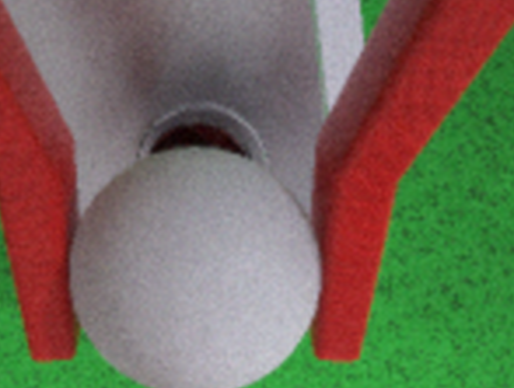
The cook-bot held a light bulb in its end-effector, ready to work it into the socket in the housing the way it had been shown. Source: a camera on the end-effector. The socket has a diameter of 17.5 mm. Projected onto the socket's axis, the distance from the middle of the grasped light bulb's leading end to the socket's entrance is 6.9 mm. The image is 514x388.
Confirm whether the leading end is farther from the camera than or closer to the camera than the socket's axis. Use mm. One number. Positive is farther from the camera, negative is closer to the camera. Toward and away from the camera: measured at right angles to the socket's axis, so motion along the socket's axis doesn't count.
-2.3
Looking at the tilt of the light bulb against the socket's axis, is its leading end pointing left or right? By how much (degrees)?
Left, 2°
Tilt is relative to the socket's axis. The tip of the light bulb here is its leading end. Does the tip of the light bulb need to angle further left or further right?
Further right
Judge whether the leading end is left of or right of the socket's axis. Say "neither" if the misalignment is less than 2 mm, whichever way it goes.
neither
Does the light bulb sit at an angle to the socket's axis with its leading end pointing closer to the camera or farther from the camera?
Closer
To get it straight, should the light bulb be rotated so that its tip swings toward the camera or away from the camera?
Away from the camera
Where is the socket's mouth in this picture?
(201, 169)
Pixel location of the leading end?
(197, 169)
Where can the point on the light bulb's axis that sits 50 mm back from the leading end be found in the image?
(194, 328)
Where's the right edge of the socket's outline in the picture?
(253, 176)
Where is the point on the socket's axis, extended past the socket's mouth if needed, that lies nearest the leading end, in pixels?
(200, 182)
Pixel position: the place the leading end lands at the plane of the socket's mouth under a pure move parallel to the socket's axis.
(199, 156)
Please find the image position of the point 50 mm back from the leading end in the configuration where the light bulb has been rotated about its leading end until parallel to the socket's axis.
(178, 312)
